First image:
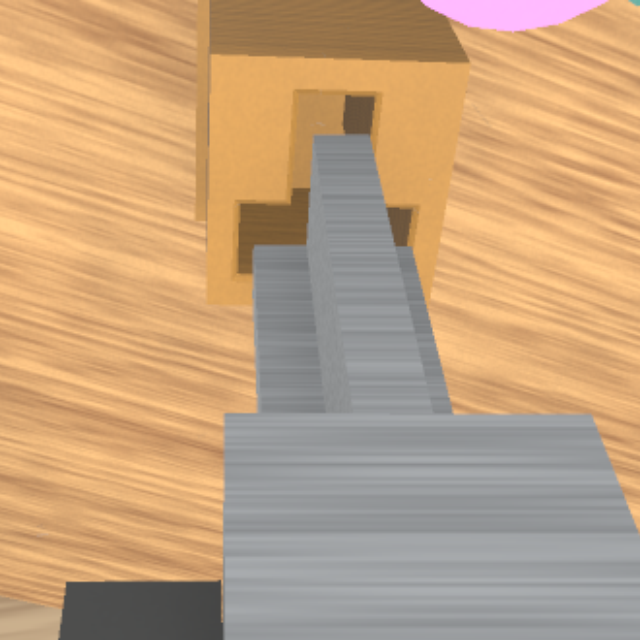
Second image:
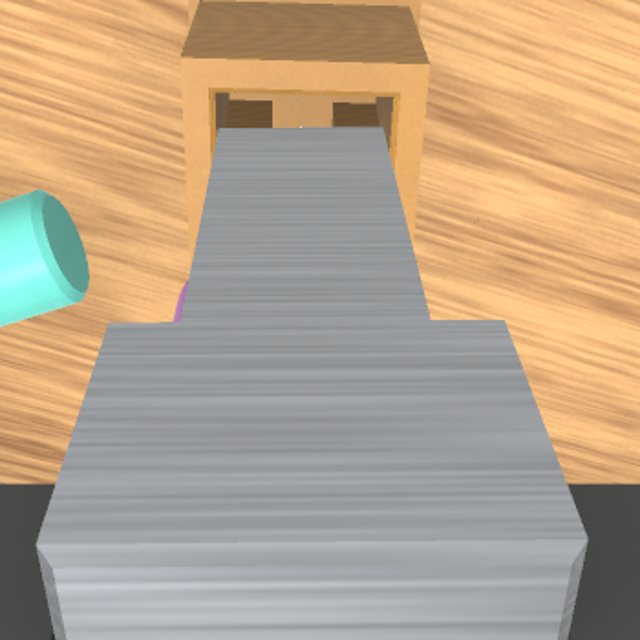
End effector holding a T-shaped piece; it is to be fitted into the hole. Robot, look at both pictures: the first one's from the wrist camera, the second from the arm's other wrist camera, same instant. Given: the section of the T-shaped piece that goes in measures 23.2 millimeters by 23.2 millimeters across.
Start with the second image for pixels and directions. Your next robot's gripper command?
It's lined up and straight, so push it straight in.
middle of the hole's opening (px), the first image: (328, 193)
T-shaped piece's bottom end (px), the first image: (334, 219)
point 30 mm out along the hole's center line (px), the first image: (346, 285)
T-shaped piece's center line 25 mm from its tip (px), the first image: (348, 308)
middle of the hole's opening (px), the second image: (302, 185)
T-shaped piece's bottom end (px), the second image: (301, 209)
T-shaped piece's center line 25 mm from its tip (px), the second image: (302, 276)
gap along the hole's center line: 9.5 mm
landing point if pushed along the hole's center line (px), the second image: (301, 185)
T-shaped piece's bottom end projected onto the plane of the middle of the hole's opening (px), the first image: (329, 193)
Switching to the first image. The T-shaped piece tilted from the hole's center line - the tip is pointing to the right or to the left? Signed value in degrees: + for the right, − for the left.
1
